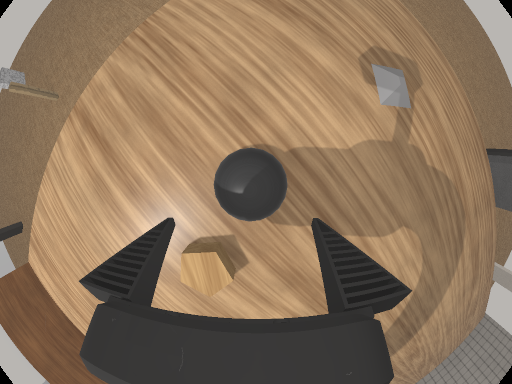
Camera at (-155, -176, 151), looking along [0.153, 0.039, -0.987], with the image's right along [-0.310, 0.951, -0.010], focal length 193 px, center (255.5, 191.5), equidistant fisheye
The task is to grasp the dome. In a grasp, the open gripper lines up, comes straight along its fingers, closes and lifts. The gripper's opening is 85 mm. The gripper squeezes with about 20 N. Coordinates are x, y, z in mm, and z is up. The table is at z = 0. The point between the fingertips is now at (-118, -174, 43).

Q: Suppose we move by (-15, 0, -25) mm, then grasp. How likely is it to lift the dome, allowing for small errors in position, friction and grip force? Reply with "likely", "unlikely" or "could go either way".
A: could go either way
